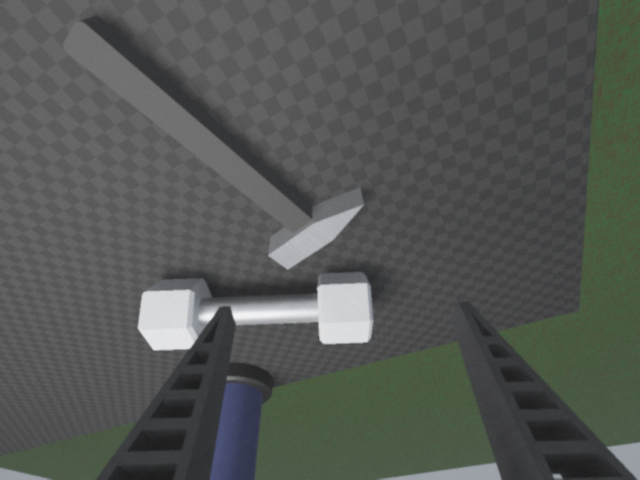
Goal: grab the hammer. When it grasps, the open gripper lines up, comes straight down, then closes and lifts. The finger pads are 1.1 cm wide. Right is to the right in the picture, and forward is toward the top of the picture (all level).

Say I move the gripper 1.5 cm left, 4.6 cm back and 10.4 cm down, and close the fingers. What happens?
It's held firmly, and lifts cleanly.

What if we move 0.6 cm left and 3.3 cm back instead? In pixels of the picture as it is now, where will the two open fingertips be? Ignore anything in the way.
[233, 358] and [421, 354]

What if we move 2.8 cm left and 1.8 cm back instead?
[175, 341] and [377, 337]

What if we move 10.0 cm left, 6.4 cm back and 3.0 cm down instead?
[87, 338] and [235, 335]

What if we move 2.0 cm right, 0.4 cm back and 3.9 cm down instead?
[291, 251] and [467, 247]

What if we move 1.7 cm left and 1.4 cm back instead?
[198, 337] and [404, 332]

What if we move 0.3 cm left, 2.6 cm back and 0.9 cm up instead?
[234, 369] and [436, 365]

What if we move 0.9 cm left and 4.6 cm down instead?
[232, 235] and [405, 232]

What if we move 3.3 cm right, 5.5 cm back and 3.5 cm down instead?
[318, 318] and [464, 315]
